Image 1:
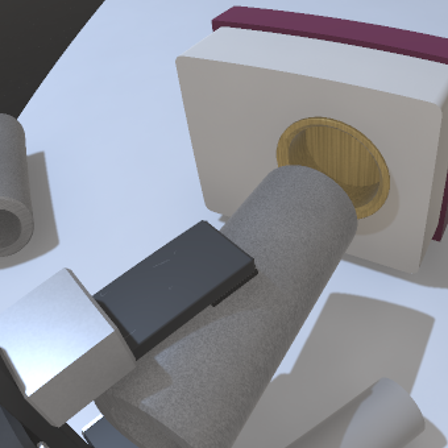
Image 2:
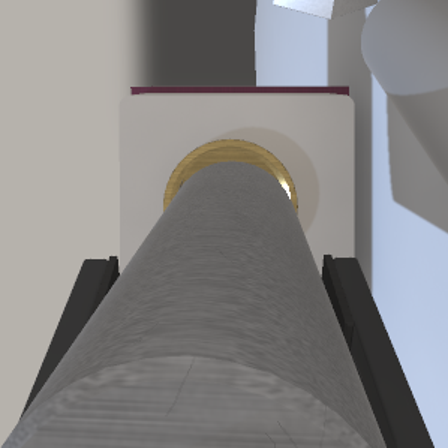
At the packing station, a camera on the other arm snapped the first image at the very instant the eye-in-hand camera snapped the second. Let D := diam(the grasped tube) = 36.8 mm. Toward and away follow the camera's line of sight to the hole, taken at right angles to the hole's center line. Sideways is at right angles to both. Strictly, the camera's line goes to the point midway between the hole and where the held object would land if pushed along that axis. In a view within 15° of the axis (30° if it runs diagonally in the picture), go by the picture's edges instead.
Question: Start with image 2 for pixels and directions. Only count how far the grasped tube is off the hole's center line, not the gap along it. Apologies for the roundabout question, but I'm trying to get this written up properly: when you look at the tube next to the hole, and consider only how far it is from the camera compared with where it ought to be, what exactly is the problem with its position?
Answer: It's too close to the camera
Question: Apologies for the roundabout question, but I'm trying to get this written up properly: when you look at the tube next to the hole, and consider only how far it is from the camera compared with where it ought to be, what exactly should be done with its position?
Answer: Move it farther from the camera
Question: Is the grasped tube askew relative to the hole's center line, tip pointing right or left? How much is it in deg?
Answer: Right, 3°
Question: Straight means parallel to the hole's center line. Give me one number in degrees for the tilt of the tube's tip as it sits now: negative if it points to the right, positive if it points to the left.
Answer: -3°
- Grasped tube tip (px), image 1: [307, 210]
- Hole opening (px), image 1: [330, 172]
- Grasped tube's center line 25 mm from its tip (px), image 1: [273, 258]
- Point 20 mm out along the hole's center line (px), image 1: [306, 205]
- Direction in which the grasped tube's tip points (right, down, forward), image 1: [0.38, -0.66, 0.65]
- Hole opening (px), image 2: [230, 207]
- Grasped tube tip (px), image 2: [232, 224]
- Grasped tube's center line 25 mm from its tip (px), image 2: [228, 258]
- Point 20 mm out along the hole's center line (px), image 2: [230, 226]
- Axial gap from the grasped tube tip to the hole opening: 22 mm
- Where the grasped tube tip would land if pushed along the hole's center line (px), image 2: [231, 203]
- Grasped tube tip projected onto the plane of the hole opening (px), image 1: [333, 174]
